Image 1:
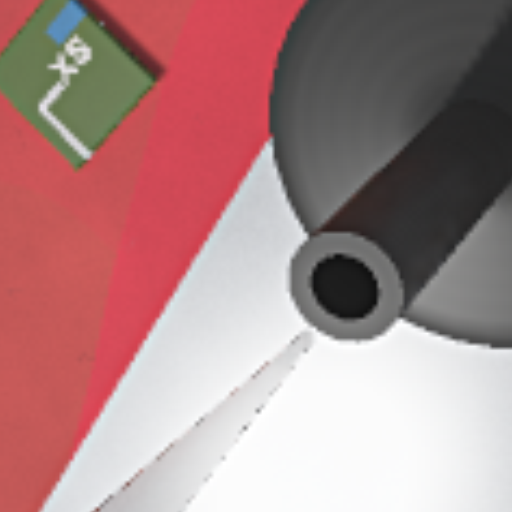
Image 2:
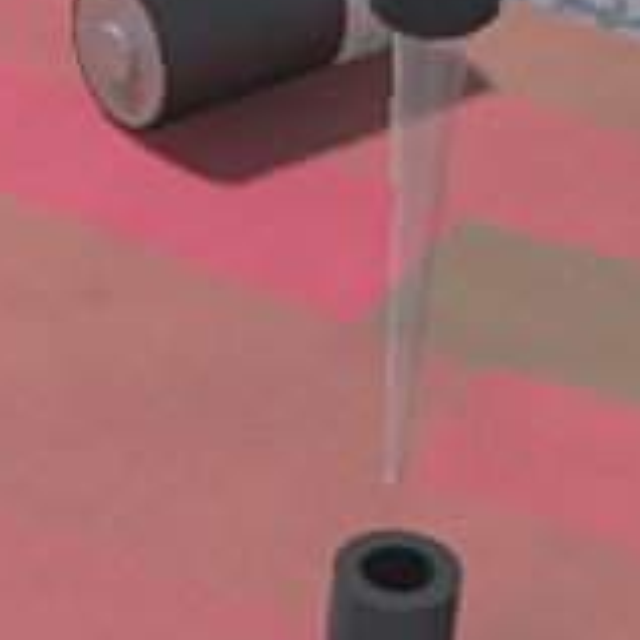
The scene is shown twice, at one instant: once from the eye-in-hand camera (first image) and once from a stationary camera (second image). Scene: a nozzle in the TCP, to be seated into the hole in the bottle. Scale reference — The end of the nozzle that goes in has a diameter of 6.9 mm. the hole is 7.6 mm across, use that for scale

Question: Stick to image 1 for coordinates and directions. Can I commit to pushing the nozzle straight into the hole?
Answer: No. Shift the nozzle 1.3 mm up in the image. Then push it straight in.
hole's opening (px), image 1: [344, 287]
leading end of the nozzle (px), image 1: [309, 335]
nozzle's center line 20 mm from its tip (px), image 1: [226, 423]
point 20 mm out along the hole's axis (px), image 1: [275, 361]
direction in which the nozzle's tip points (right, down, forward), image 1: [0.52, -0.28, 0.80]
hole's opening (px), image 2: [397, 569]
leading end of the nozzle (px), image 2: [394, 483]
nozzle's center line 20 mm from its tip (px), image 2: [408, 309]
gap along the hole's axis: 10.3 mm
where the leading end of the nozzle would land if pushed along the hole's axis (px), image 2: [384, 566]
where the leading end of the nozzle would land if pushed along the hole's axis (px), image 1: [343, 298]
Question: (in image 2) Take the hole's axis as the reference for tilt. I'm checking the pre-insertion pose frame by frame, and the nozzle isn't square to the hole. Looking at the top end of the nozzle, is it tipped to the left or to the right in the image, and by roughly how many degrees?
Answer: To the left, about 2°
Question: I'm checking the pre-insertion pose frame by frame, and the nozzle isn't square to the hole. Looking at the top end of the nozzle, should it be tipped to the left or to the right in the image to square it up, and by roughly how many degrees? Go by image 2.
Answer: To the right, about 2°
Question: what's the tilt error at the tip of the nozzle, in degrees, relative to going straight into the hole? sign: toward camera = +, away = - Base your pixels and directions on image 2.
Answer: +2°
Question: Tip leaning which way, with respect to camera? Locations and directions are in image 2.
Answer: Toward the camera.
